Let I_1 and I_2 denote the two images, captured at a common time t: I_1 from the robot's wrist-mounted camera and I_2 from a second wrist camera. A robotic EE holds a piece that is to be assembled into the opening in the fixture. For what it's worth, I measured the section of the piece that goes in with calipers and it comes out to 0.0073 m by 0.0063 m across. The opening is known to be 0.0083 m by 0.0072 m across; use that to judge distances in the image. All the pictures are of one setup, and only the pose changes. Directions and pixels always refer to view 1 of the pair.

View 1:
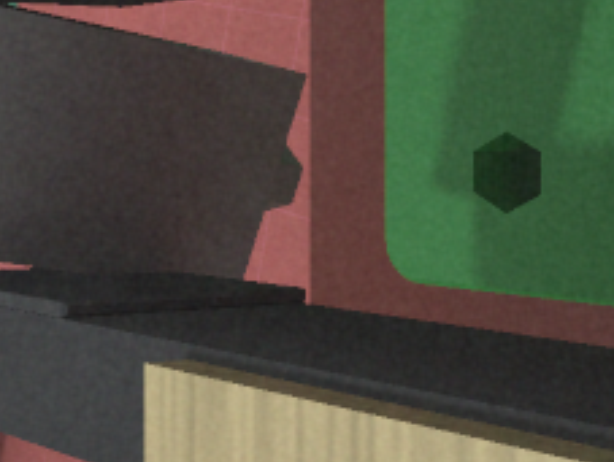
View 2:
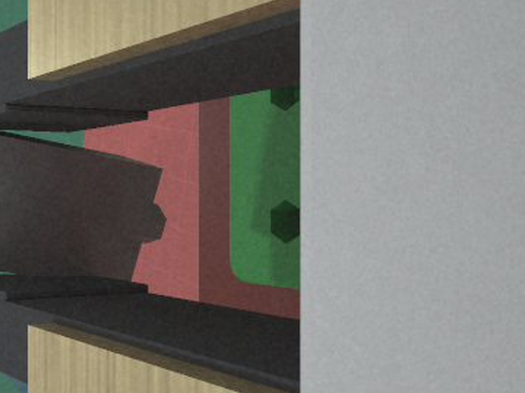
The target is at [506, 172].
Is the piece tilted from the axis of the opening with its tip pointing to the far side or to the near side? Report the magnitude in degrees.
0.9 degrees to the far side
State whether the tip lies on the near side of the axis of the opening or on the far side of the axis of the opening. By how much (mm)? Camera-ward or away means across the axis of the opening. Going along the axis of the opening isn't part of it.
2.2 mm to the far side
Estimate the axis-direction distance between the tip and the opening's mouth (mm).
28.6

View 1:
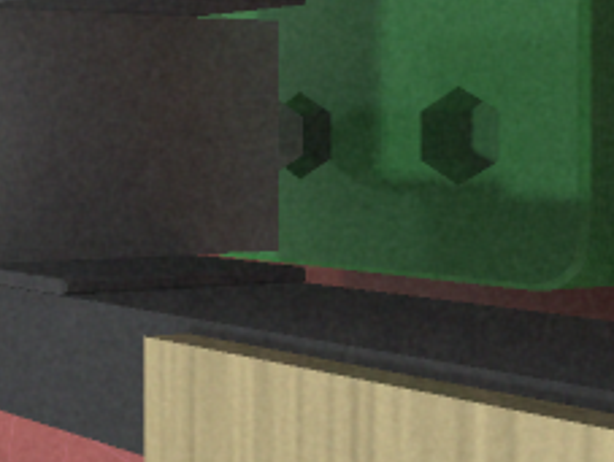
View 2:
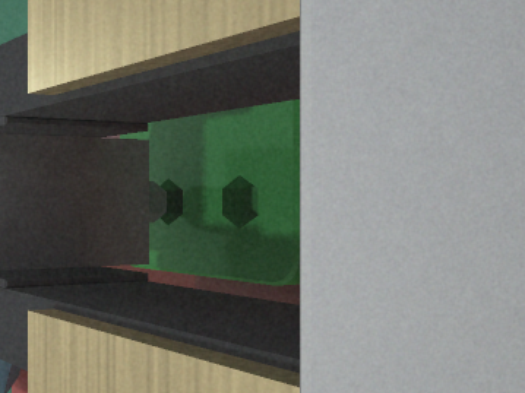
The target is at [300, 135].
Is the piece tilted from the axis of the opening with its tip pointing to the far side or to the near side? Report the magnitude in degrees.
0.0 degrees
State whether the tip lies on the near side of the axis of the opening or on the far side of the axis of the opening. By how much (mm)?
0.0 mm
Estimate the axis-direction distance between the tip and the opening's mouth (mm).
2.9

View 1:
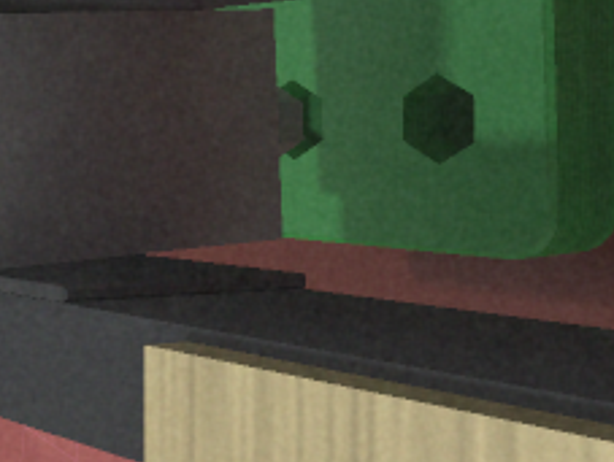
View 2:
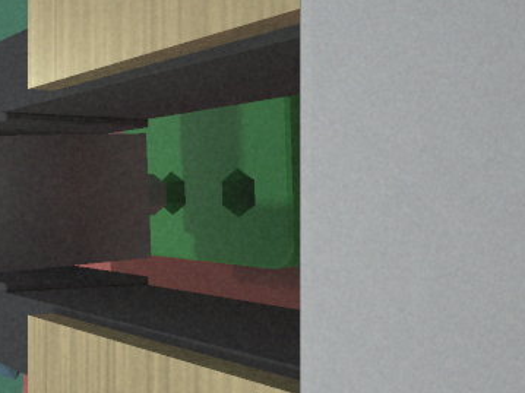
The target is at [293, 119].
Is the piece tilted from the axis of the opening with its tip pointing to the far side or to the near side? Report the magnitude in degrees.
0.1 degrees to the near side
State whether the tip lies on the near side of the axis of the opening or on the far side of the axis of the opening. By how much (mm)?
7.7 mm to the near side
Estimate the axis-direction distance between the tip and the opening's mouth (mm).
10.1
